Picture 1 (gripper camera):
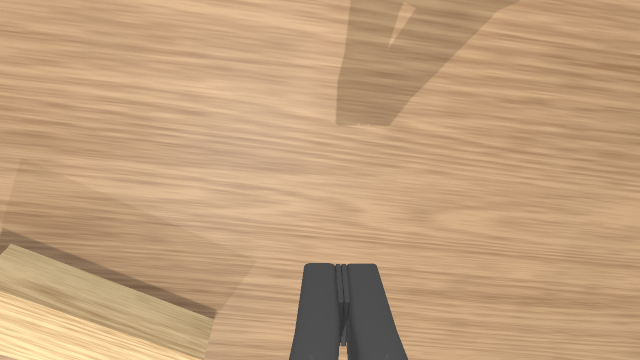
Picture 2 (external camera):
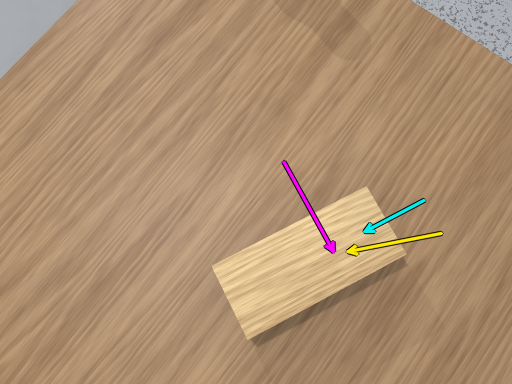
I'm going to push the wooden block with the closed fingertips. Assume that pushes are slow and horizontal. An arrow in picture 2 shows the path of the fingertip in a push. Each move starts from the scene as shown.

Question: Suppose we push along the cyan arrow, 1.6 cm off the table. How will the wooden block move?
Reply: It slides along with almost no turn.

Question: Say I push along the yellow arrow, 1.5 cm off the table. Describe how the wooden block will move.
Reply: It slides along with almost no turn.

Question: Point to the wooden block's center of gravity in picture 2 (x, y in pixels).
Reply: (307, 261)
